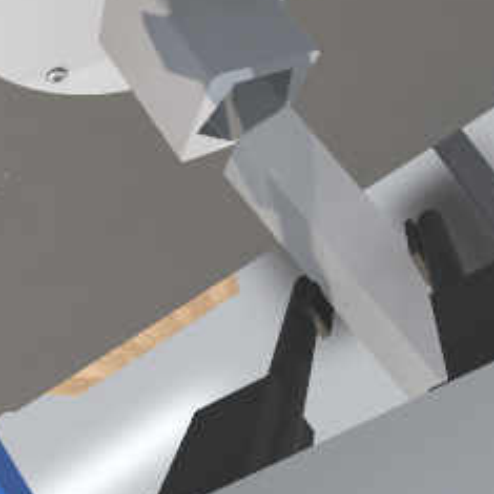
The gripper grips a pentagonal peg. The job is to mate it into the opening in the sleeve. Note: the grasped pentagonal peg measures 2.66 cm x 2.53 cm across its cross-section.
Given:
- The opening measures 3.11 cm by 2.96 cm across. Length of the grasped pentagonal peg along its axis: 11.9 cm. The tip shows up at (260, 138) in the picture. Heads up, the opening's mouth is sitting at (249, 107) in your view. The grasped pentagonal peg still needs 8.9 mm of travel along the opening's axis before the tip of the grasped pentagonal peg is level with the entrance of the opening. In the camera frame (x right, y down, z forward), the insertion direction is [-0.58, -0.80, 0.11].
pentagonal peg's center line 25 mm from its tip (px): (318, 207)
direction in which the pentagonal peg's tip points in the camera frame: [-0.64, -0.76, 0.10]
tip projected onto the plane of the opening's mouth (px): (242, 113)
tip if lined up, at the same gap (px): (267, 132)
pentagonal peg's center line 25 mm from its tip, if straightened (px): (312, 211)
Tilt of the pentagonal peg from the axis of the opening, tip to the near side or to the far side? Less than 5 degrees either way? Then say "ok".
ok
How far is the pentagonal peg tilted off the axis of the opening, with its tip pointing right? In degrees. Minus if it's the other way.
-4.1
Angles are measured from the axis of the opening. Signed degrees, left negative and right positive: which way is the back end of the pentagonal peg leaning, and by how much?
+4.1°
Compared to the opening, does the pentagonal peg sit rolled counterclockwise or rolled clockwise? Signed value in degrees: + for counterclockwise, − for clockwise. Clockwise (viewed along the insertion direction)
20.1
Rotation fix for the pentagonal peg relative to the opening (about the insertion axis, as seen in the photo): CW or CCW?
CW
